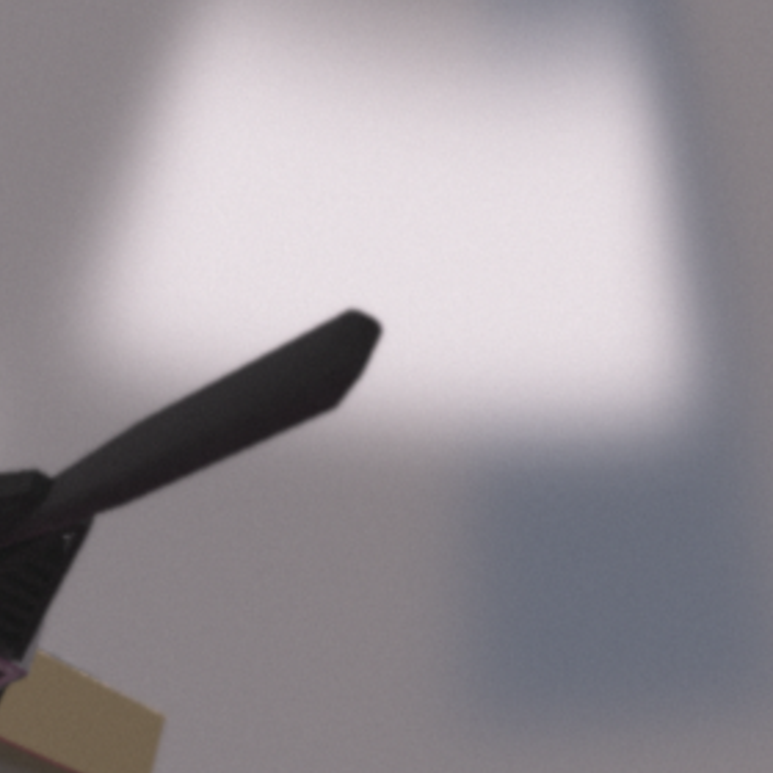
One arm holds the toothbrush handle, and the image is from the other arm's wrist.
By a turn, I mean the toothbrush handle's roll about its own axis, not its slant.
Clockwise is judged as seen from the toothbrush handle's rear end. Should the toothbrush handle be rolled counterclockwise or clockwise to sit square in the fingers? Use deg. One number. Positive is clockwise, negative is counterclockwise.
6

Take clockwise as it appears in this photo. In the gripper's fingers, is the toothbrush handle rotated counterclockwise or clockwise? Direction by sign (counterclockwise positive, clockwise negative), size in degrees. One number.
-6

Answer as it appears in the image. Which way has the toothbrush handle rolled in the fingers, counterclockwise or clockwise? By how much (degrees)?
Clockwise, 6°

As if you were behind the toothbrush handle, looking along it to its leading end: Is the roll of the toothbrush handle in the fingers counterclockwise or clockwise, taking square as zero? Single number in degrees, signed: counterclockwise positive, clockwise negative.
6
